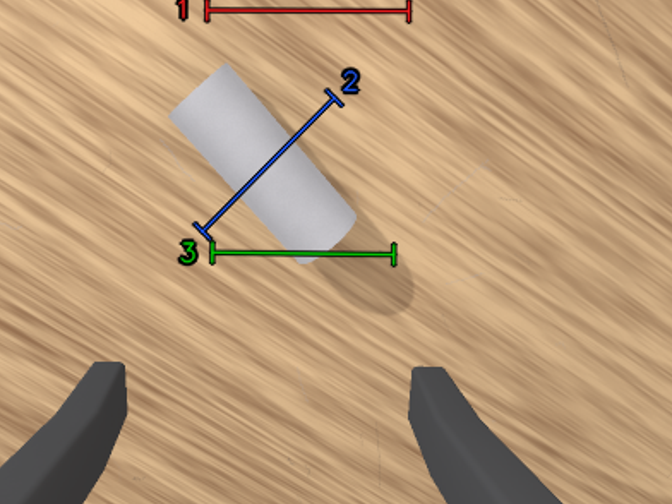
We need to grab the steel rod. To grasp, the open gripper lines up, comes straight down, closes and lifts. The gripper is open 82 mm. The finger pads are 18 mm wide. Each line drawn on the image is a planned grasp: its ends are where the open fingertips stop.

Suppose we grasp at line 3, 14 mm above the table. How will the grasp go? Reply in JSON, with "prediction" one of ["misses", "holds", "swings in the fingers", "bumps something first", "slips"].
{"prediction": "slips"}
